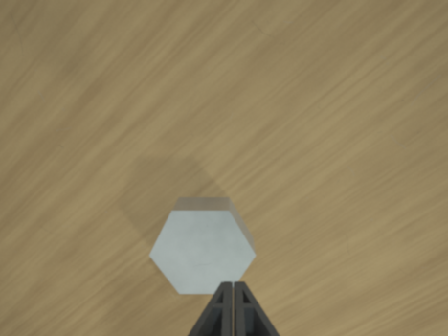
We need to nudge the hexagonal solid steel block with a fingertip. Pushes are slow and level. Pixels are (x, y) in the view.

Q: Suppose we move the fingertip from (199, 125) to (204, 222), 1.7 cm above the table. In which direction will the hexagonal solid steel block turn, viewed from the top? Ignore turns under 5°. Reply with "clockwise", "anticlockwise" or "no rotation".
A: no rotation
